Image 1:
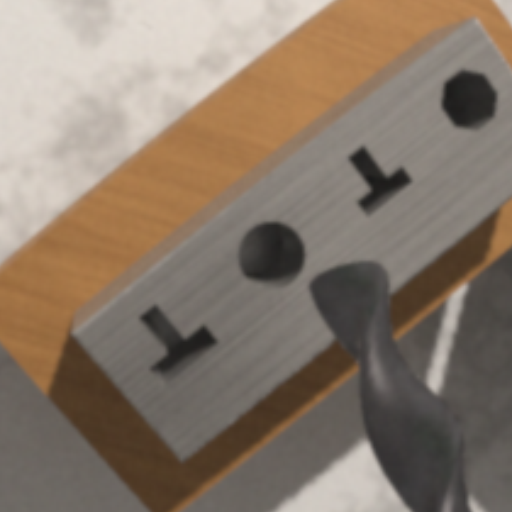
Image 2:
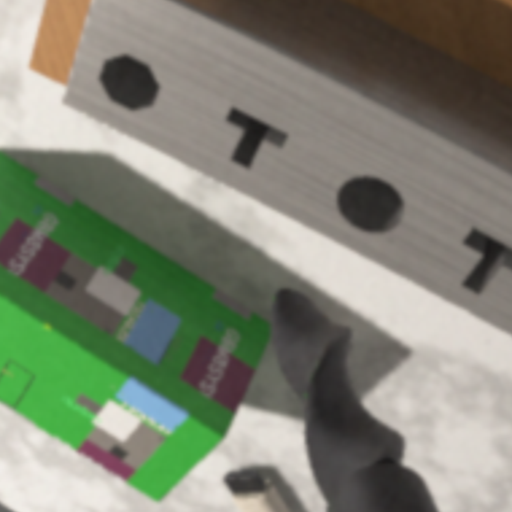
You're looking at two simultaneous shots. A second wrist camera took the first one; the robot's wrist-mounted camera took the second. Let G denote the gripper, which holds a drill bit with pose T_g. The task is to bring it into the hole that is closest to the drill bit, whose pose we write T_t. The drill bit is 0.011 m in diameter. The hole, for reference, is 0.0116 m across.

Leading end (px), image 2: x=303, y=315
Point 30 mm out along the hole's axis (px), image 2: x=325, y=326
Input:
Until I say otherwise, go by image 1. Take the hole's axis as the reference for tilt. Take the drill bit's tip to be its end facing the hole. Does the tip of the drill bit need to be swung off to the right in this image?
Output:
Yes.
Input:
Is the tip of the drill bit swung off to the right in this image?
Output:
No.
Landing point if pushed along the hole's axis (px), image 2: x=355, y=183
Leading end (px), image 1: x=346, y=277
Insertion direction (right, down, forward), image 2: [0.42, -0.64, 0.65]
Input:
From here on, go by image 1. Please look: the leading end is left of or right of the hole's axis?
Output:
Right
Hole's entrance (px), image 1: x=271, y=255
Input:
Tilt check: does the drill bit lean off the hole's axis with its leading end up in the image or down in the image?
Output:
Up
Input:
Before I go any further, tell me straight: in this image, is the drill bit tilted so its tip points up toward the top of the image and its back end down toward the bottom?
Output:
Yes
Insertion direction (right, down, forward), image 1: [-0.11, -0.25, 0.96]
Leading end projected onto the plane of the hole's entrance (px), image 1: x=299, y=252
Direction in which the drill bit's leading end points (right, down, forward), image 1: [-0.18, -0.71, 0.68]
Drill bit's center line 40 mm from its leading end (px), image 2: x=362, y=466
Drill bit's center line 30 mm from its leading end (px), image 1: x=416, y=437
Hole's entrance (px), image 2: x=370, y=205
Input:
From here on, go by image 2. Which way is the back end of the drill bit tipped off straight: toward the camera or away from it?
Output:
The back end is tipped toward the camera.
